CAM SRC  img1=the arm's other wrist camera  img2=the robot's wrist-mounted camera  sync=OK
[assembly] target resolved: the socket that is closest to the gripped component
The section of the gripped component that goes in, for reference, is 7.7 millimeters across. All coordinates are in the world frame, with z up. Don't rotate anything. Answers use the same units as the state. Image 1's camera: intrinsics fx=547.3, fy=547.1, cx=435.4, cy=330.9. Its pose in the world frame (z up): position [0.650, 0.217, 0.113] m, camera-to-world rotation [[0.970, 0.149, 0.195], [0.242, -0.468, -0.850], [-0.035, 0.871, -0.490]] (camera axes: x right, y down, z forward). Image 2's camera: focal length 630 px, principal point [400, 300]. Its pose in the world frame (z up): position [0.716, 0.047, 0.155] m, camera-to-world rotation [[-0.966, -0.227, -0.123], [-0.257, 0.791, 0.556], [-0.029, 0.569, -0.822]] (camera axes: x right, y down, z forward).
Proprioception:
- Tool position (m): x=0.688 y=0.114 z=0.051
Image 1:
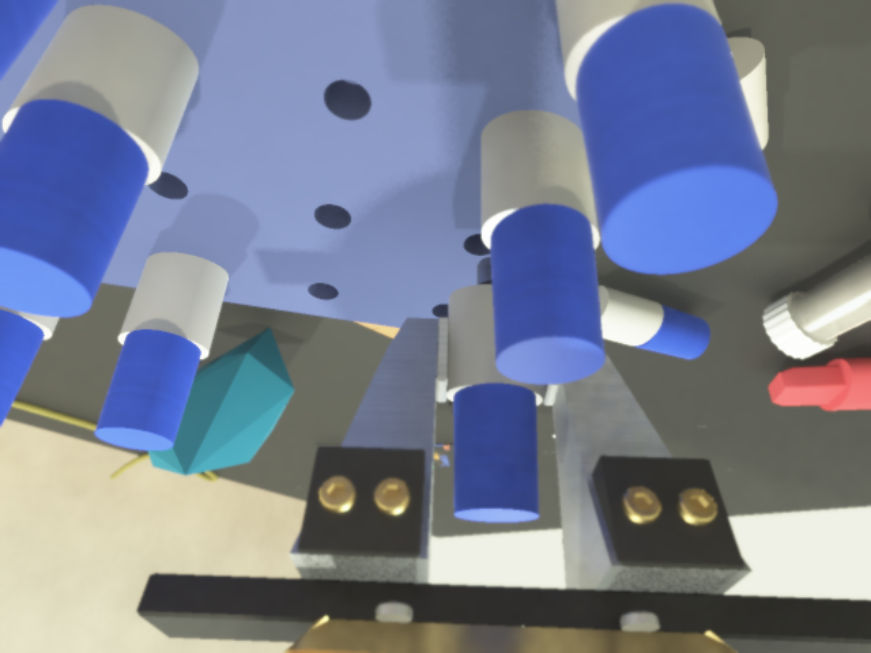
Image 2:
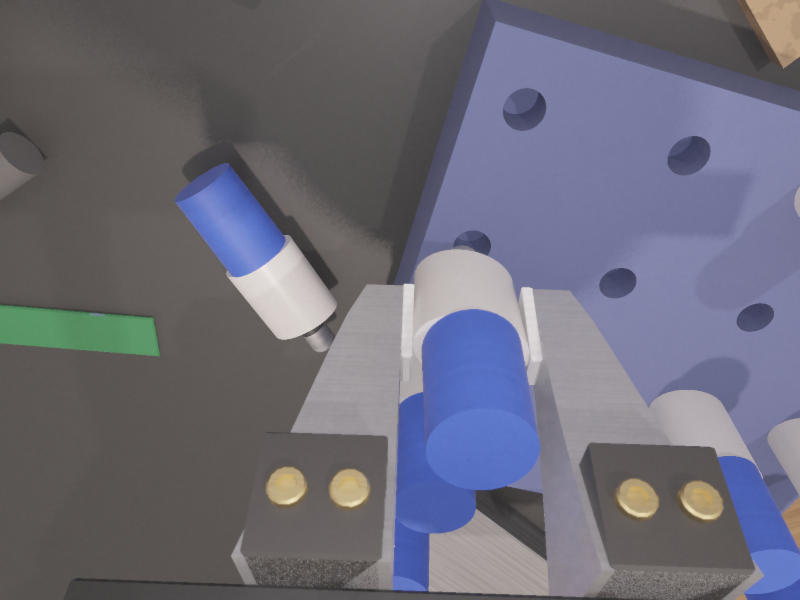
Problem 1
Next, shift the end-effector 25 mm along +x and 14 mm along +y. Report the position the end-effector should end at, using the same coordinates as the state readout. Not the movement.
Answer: x=0.713 y=0.128 z=0.051

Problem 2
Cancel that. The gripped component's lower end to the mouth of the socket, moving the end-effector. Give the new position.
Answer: x=0.685 y=0.113 z=0.045
